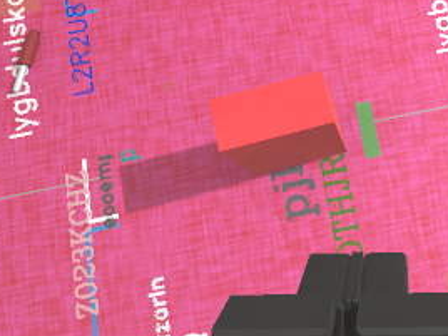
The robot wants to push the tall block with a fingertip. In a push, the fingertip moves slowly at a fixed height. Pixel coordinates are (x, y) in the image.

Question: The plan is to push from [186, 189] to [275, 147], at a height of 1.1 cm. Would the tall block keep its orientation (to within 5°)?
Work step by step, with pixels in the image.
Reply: In the image, it goes mostly right.
The center of mass is at [285, 128]. Projected to the push's height, it's at [293, 139].
The push's line passes through the center of mass.
Pushing right, through the center of mass, slides it with almost no turn.
Answer: Yes
